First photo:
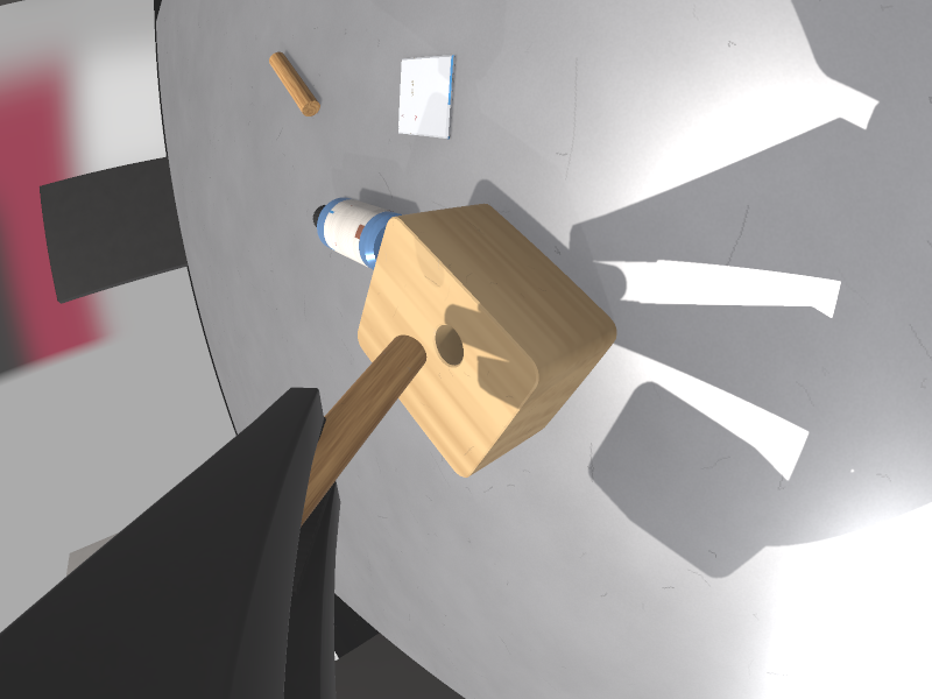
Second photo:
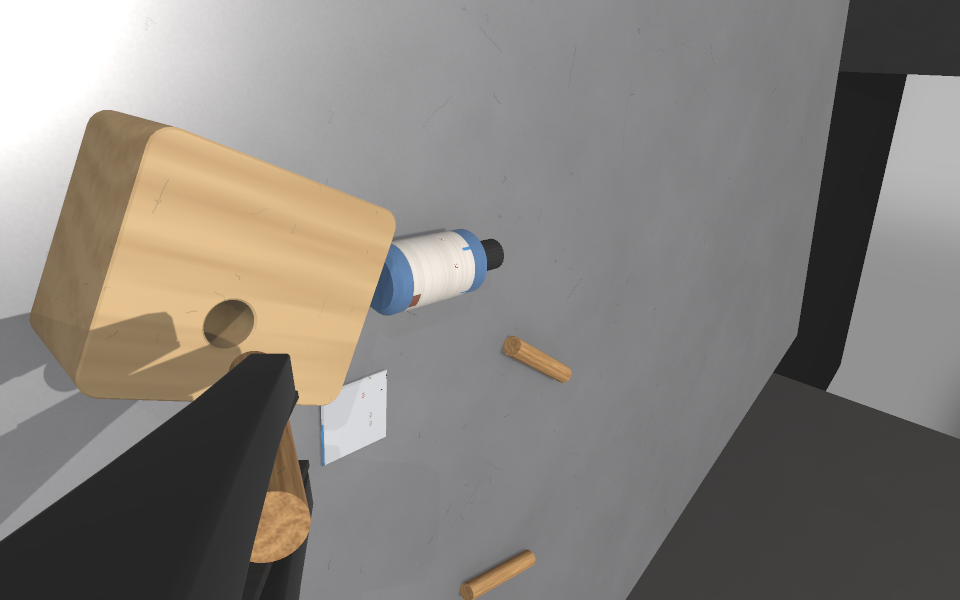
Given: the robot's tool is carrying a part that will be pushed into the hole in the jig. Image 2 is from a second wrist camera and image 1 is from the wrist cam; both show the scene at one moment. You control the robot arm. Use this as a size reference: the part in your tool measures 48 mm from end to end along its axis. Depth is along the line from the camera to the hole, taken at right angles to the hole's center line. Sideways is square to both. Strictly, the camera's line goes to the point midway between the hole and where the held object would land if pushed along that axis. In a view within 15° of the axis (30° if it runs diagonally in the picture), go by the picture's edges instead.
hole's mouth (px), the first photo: [447, 345]
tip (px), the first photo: [408, 351]
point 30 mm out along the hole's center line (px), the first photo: [336, 389]
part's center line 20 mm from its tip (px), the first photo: [358, 412]
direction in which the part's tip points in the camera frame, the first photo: [0.38, -0.55, 0.75]
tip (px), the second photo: [253, 373]
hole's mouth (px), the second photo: [230, 325]
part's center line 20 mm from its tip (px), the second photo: [258, 418]
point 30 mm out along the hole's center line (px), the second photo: [315, 384]
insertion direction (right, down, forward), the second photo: [-0.72, -0.30, 0.63]
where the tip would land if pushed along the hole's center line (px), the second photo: [220, 347]
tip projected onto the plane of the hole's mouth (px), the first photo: [455, 334]
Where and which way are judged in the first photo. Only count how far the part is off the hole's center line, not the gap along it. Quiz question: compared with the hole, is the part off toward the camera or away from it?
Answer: Toward it
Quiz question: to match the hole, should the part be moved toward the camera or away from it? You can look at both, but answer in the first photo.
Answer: Away from it
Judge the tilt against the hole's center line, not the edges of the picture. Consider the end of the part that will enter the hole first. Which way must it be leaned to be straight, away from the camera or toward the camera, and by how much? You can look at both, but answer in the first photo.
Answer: Toward the camera, 15°
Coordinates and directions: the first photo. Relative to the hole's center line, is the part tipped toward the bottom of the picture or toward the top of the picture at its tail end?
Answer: down
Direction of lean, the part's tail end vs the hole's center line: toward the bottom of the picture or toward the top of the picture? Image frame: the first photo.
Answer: down
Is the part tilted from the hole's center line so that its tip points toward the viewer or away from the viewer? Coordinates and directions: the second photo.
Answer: away
